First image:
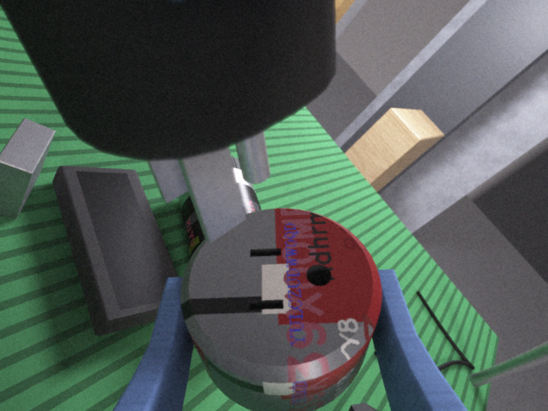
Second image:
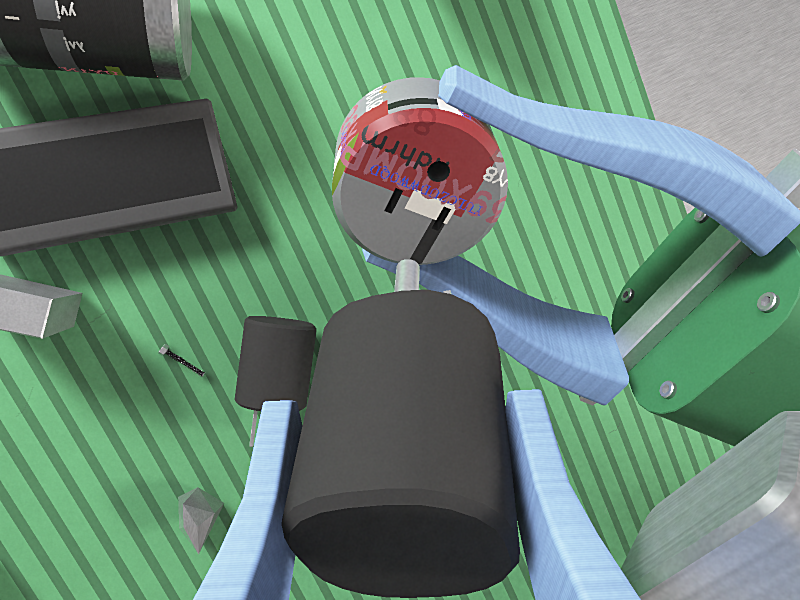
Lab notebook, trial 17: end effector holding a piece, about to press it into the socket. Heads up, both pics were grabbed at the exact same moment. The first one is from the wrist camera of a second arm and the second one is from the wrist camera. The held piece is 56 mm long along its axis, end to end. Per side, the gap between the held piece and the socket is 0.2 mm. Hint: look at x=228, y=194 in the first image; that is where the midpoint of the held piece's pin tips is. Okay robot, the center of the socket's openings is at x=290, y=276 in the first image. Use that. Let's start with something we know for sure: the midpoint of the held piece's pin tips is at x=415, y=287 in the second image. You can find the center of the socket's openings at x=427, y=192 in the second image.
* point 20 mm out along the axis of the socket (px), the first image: x=290, y=209
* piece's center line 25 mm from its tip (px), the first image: x=187, y=32
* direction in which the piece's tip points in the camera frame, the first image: [0.12, 0.74, 0.66]
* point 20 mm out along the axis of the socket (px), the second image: x=434, y=240
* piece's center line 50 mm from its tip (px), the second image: x=403, y=516
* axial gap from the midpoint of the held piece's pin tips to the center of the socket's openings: 0.0241 m
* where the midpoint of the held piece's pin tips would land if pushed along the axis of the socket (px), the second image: x=409, y=225
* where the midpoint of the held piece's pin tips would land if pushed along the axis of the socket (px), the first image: x=242, y=277
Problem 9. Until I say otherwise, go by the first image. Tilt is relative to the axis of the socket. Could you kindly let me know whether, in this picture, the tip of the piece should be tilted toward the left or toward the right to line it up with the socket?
The tip should be tilted toward the left.
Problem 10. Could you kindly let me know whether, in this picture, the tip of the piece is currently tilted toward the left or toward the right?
The tip is tilted toward the right.
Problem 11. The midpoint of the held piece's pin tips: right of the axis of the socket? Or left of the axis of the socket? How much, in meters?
left, 0.0099 m
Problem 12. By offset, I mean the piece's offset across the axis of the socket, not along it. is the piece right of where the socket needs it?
no
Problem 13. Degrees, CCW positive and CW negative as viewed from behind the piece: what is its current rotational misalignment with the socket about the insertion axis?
40°
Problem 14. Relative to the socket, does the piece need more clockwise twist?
Yes.
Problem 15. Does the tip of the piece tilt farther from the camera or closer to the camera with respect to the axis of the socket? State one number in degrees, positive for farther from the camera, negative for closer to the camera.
-4
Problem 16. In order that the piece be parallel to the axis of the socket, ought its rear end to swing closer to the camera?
yes
